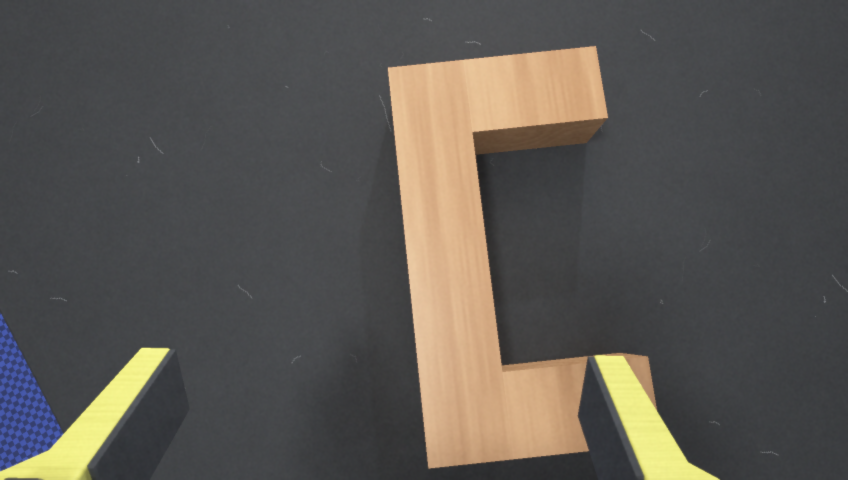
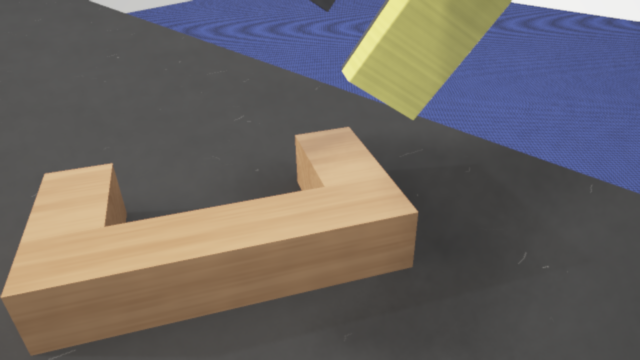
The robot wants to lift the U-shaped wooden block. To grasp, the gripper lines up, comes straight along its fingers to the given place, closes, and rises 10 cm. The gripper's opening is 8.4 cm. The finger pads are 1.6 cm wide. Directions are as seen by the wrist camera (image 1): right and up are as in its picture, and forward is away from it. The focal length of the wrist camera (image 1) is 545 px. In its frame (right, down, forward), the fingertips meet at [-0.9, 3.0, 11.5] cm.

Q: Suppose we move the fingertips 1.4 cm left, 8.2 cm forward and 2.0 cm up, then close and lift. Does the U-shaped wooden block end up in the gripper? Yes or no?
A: No
